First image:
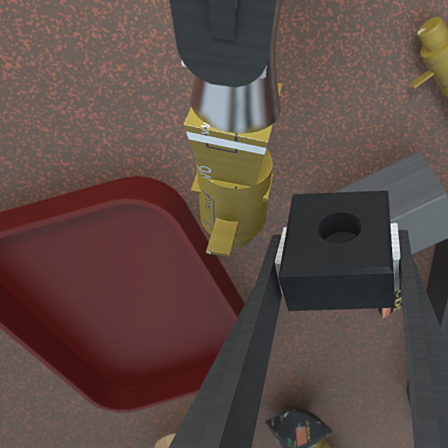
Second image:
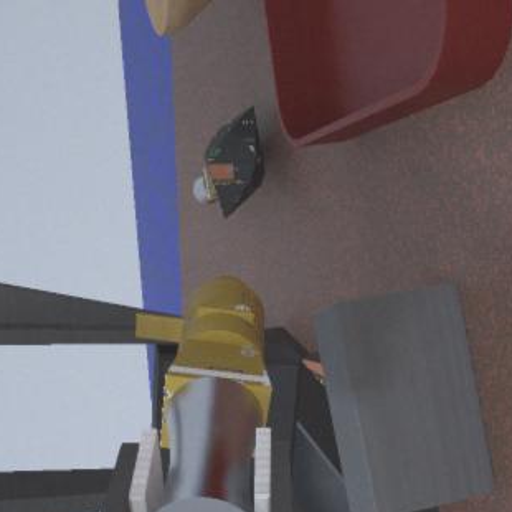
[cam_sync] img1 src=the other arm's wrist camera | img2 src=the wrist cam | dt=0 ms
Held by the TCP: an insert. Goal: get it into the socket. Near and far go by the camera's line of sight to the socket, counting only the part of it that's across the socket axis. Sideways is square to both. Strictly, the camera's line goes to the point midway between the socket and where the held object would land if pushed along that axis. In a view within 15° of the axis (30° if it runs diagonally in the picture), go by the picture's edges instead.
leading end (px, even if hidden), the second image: (226, 297)
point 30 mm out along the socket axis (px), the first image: (327, 132)
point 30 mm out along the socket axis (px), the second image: (249, 474)
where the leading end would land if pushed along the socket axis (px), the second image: (225, 296)

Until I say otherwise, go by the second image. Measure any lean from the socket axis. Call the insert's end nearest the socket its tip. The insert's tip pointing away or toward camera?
toward

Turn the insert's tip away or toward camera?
away
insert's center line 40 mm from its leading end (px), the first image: (236, 118)
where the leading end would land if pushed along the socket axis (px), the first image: (235, 237)
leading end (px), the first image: (233, 232)

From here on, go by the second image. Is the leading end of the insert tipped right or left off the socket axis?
right

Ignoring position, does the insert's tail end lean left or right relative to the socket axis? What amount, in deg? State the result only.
left, 17 degrees
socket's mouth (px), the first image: (339, 227)
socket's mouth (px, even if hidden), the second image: (227, 424)

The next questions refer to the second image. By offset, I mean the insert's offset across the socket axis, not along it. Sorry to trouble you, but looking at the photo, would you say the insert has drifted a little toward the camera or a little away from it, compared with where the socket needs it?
toward

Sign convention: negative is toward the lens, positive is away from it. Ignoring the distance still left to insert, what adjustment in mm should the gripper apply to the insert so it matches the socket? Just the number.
25.3
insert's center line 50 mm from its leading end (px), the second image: (212, 439)
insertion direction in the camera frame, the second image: [-0.19, -0.34, 0.92]
